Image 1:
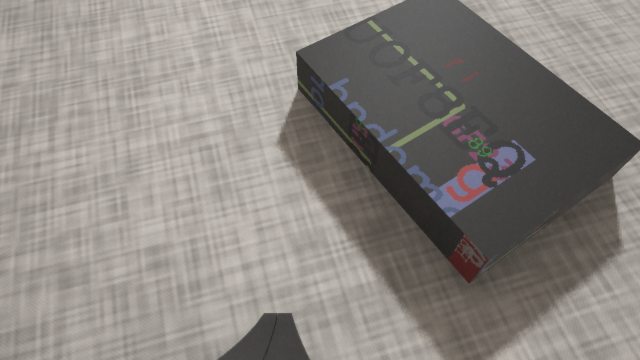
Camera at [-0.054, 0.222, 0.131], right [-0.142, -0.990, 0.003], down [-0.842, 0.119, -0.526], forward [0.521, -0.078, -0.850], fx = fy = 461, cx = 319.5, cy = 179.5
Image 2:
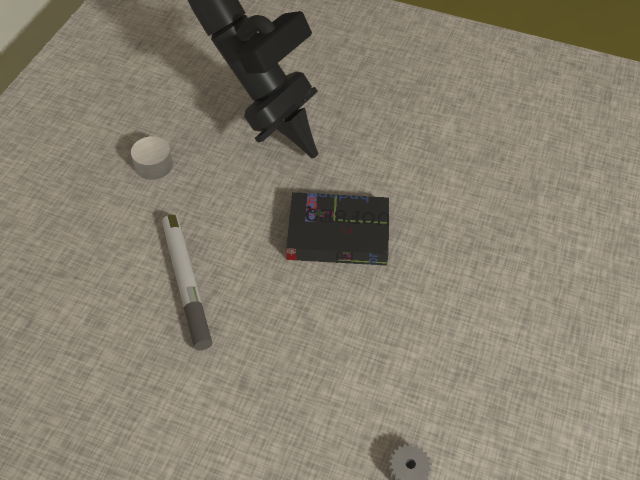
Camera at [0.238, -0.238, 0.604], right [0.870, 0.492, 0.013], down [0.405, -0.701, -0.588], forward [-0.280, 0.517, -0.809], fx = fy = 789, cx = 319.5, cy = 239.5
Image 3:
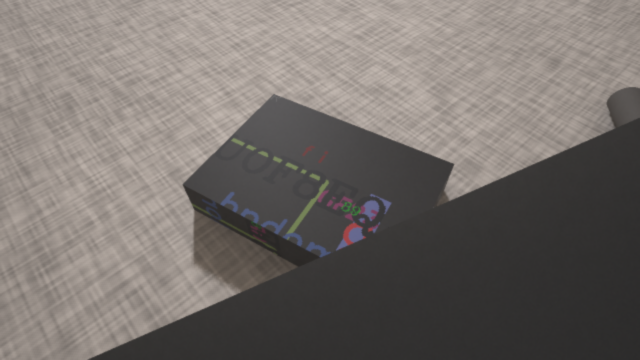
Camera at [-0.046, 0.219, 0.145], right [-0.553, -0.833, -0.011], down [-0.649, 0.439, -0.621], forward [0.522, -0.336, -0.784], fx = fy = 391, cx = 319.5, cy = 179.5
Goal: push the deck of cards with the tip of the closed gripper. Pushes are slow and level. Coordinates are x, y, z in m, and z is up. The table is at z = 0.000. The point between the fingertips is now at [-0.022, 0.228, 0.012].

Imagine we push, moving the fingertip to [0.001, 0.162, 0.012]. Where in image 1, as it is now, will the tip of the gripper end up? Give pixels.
[495, 210]

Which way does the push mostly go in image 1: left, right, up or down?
right

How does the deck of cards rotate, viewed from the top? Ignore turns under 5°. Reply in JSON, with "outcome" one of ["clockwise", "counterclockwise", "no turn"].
{"outcome": "counterclockwise"}
